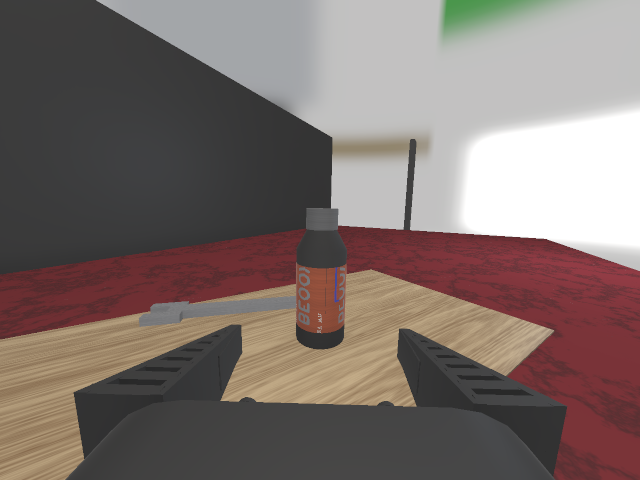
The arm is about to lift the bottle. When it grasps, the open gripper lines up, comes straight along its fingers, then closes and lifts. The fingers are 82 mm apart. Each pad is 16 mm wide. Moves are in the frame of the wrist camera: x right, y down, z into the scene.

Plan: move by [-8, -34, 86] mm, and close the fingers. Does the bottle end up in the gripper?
Yes

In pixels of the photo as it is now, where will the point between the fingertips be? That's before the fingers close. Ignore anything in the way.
[311, 261]

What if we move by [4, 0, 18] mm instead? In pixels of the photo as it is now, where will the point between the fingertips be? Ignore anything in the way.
[326, 327]

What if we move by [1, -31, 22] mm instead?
[320, 275]
